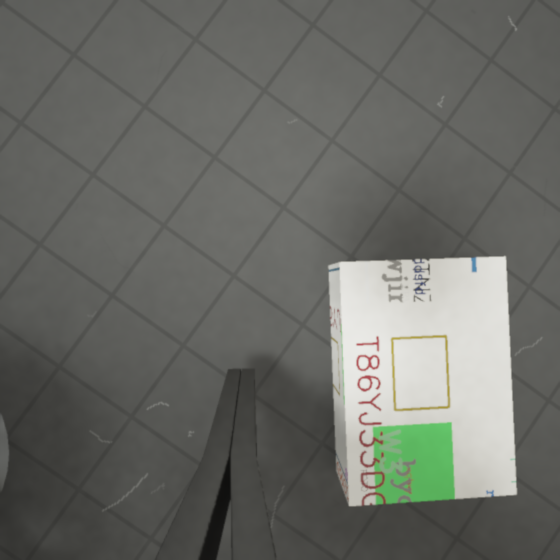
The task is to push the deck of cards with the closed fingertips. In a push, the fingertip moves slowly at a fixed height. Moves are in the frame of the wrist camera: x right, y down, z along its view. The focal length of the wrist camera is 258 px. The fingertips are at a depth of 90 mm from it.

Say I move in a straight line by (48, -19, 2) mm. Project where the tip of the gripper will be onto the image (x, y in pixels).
(378, 327)

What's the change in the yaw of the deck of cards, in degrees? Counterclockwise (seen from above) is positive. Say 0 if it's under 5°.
-12
